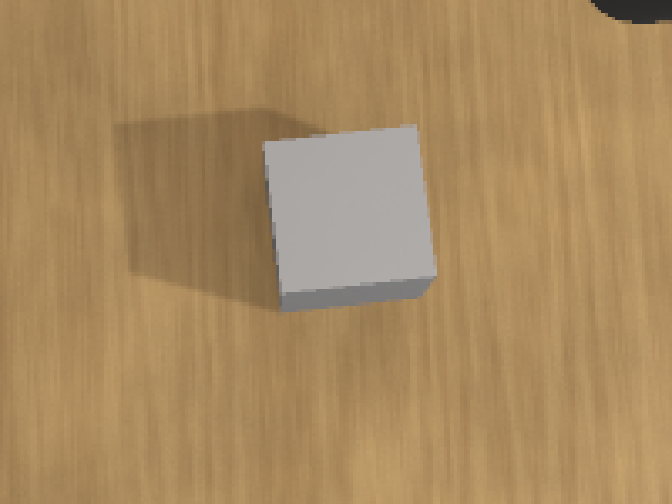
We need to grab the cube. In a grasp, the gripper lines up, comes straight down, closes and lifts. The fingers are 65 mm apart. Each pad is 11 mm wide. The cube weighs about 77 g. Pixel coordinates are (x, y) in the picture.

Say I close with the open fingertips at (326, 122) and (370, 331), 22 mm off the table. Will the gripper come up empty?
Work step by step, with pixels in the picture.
Way in: clear.
The fingers overlap it by 23 mm from their tips.
Width at the pads: 44 mm
Once gripped, the pads press on it about 5° from head-on.
Weight: about 77 g
Center of mass: (345, 223), 1 mm horizontally from the middle of where it's gripped
The pads can hold that.
Answer: No
